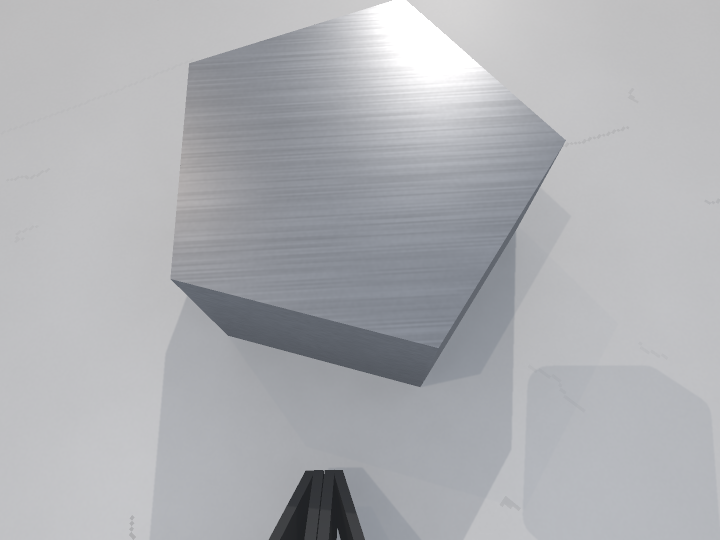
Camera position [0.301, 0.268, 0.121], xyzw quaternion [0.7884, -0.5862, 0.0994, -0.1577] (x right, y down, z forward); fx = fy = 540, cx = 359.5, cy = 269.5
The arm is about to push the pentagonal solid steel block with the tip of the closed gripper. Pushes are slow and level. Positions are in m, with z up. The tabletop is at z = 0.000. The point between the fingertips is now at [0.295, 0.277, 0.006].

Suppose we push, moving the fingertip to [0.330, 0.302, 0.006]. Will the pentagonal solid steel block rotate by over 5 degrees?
Yes

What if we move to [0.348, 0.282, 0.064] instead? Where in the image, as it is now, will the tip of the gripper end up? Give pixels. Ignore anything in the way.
[372, 79]
